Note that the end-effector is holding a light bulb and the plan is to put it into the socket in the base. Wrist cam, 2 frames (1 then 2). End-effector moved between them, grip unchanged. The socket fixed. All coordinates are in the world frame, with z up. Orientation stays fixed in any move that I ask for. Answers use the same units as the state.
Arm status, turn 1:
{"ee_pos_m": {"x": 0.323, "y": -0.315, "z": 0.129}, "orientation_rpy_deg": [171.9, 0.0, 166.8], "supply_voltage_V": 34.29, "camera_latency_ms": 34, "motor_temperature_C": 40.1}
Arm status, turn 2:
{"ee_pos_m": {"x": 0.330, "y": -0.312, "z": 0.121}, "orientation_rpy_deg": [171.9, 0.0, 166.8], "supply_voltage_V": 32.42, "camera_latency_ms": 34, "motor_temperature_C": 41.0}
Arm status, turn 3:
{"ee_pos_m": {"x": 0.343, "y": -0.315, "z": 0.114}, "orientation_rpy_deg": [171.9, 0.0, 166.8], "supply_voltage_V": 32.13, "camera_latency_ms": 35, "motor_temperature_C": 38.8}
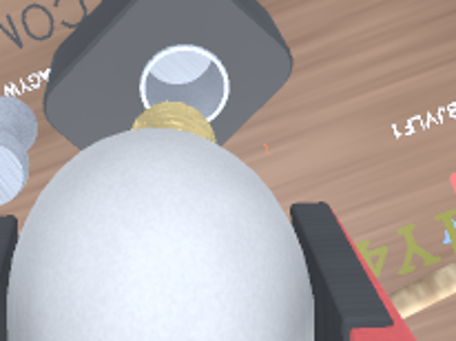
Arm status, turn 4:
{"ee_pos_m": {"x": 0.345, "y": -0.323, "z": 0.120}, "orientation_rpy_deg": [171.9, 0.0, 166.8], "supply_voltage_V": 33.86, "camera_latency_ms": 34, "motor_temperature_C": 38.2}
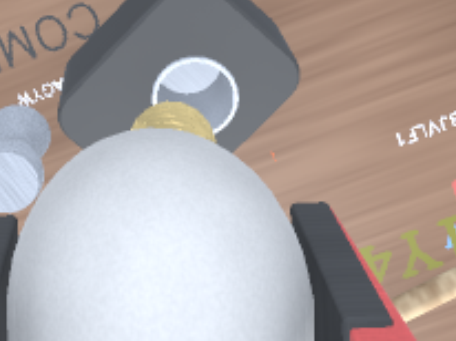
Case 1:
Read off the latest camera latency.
34 ms
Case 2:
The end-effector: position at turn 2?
{"x": 0.330, "y": -0.312, "z": 0.121}
